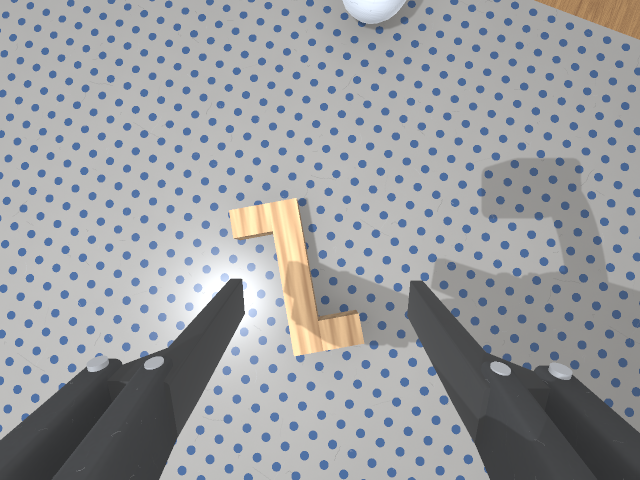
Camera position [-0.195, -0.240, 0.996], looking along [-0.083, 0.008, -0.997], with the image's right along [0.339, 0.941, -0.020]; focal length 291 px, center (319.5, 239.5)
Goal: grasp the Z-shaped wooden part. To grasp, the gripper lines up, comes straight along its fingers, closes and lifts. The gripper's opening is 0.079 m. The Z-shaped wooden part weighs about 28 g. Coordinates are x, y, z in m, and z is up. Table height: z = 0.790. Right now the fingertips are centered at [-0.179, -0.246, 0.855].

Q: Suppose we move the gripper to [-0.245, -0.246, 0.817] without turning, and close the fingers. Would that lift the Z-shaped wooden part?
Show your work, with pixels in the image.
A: Open fingertips: [228, 190] and [353, 190]
Their height above the table: 0.027 m
Way in: clear.
Between the pads: nothing. They close 0.008 m short of it.
Answer: No

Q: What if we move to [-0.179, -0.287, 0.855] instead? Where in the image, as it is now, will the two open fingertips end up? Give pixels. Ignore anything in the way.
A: [162, 326] and [327, 328]

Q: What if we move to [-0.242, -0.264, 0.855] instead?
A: [170, 189] and [328, 190]

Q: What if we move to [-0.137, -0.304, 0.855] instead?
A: [155, 425] and [324, 429]

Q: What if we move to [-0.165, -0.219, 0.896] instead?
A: [298, 324] and [535, 327]
